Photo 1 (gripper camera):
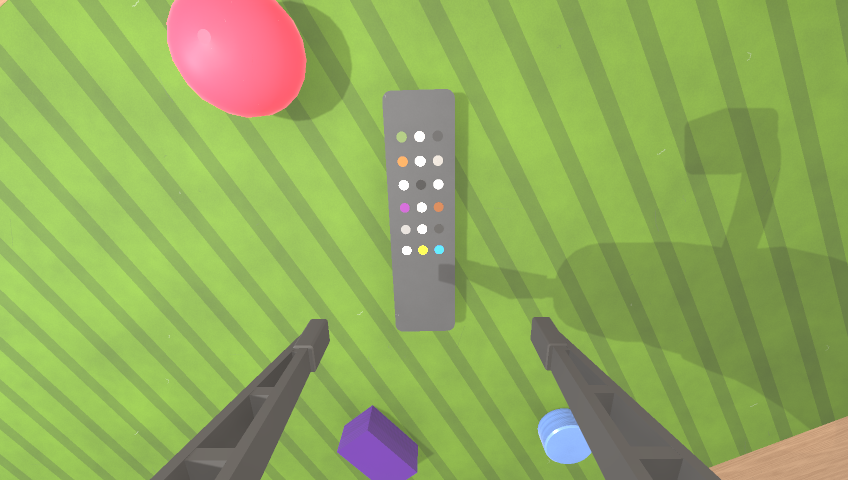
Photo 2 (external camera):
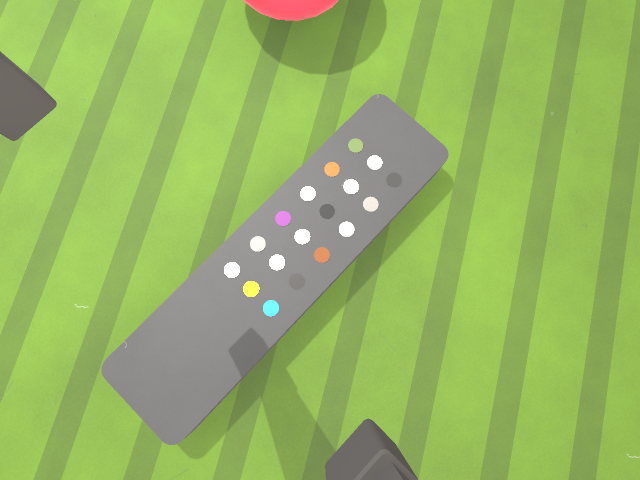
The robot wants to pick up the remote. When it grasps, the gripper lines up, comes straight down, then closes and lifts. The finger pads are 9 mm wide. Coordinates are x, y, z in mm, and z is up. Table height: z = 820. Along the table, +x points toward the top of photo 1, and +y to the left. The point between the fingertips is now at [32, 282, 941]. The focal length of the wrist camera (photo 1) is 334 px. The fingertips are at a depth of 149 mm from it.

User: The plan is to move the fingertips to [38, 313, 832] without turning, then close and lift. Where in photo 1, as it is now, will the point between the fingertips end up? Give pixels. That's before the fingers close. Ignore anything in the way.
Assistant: [387, 241]

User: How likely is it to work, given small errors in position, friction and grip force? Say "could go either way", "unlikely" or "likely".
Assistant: unlikely
